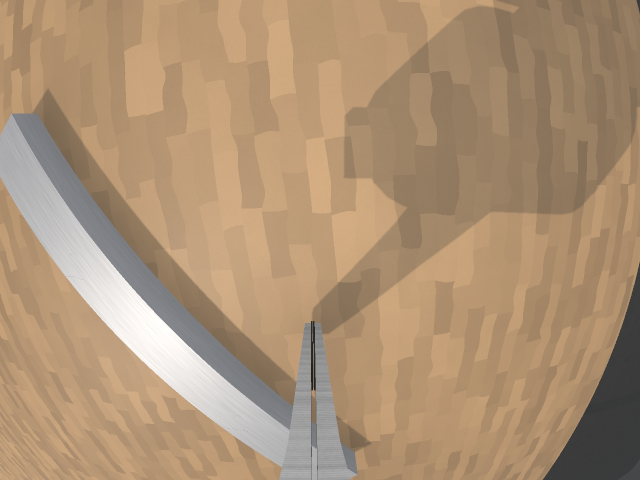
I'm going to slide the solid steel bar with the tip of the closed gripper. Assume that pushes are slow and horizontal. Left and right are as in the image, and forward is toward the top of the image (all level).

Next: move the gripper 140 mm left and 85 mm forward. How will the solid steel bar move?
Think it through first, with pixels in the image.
The push goes from [312, 333] to [17, 152].
In the image, it goes mostly left.
The center of mass is at [170, 341]. Projected to the push's height, it's at [173, 336].
The push's line passes above the center of mass.
Pushing left, above the center of mass, turns it counterclockwise.
Answer: It slides, and turns counterclockwise by about 10° (seen from above).

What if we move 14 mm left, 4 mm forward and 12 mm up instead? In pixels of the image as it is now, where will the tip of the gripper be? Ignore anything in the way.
[275, 342]

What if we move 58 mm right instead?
[446, 327]

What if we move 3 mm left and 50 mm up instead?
[303, 428]

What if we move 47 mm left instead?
[202, 331]
